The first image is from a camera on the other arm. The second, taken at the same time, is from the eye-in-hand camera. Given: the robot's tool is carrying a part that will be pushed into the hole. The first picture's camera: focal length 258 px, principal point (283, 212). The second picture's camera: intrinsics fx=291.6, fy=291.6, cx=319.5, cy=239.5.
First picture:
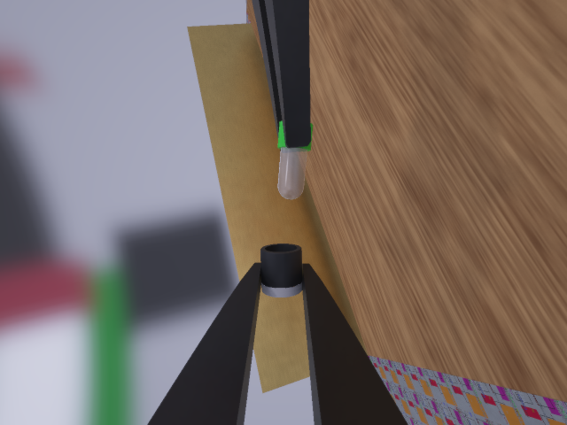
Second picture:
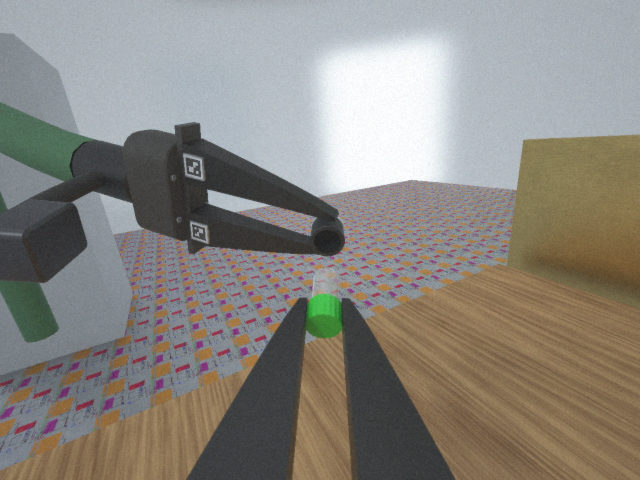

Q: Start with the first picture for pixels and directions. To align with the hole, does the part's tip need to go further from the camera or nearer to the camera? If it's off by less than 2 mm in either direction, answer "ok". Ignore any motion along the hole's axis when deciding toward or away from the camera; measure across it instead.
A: ok
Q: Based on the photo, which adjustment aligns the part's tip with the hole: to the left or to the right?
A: Left
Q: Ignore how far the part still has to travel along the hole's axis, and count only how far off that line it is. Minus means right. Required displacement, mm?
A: 5.4 mm
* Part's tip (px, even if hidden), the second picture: (326, 271)
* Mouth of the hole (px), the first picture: (281, 247)
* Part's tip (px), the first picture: (289, 199)
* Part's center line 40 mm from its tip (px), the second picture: (323, 326)
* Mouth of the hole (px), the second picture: (327, 241)
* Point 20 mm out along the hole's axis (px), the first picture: (280, 212)
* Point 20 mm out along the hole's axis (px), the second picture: (327, 257)
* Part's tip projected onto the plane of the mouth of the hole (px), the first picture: (290, 247)
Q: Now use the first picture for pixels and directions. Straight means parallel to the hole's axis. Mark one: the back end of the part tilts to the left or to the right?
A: right
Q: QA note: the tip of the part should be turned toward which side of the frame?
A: Right
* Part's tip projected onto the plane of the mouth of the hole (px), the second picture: (326, 248)
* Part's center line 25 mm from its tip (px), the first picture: (293, 153)
